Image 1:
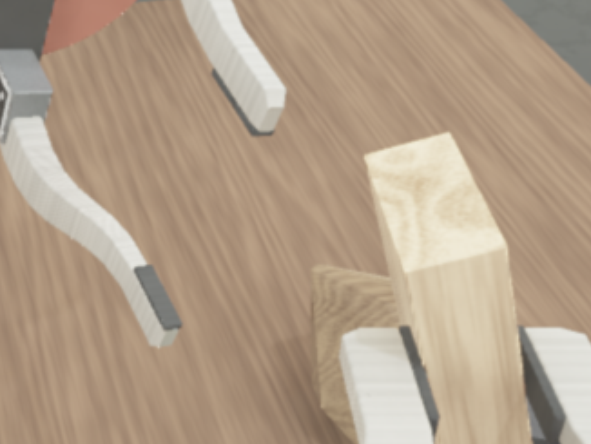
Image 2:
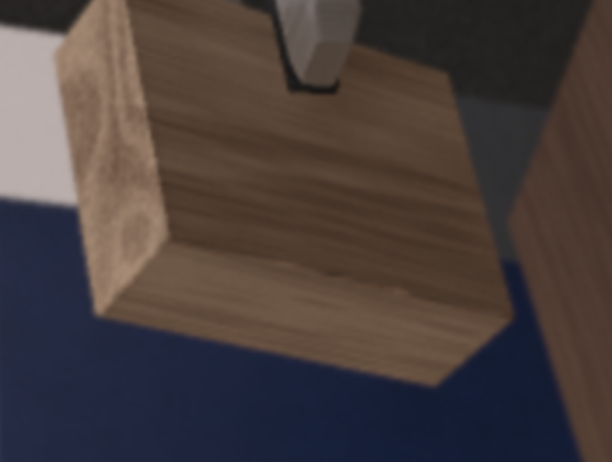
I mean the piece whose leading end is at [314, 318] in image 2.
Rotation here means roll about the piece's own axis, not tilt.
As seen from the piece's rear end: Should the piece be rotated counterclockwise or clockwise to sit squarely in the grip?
clockwise
